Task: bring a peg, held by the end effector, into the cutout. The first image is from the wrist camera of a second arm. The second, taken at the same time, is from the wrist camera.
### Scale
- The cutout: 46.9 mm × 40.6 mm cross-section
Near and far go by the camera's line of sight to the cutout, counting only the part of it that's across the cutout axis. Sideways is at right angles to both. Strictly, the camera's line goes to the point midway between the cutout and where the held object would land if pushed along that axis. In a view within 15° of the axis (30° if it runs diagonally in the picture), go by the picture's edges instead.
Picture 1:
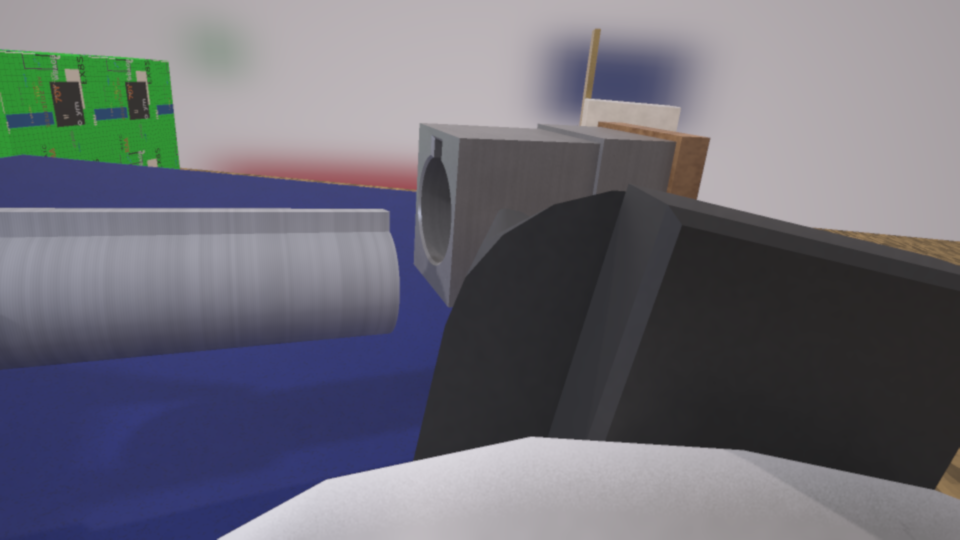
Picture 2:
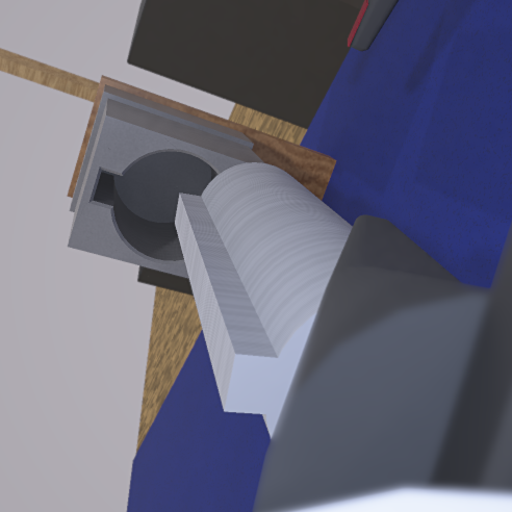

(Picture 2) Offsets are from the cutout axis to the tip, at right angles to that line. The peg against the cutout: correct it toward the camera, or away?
toward the camera
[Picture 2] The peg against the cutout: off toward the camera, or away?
away
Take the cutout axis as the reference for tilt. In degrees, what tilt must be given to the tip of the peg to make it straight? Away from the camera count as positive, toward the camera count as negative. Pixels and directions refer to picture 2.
-2°
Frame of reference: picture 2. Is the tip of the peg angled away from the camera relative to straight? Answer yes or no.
yes
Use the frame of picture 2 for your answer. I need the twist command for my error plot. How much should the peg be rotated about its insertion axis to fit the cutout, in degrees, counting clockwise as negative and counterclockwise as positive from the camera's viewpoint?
-8°
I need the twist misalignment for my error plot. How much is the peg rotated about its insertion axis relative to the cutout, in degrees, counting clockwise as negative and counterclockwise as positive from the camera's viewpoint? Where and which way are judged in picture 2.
8°
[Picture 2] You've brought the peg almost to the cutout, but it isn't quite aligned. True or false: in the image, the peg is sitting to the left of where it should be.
False
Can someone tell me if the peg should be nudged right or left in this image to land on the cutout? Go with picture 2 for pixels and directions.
It should be nudged left.
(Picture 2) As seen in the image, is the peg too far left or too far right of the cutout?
Too far right
